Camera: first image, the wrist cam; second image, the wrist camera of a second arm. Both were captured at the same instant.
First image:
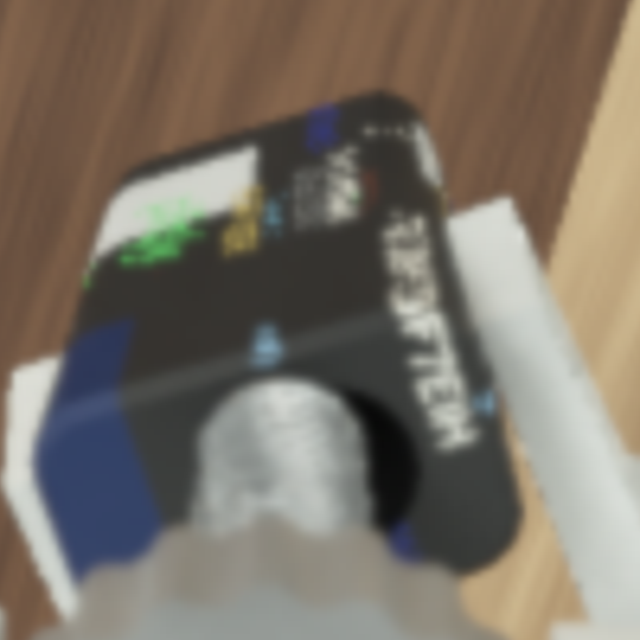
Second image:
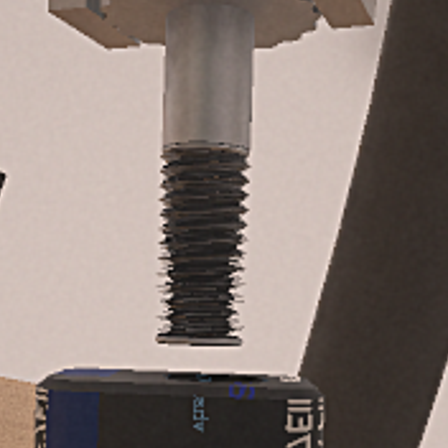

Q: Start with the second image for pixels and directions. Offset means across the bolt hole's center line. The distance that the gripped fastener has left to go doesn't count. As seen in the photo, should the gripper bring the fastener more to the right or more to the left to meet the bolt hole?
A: It should bring it more to the right.
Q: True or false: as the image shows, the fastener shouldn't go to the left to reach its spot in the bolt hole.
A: True
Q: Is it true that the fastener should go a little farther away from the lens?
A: No
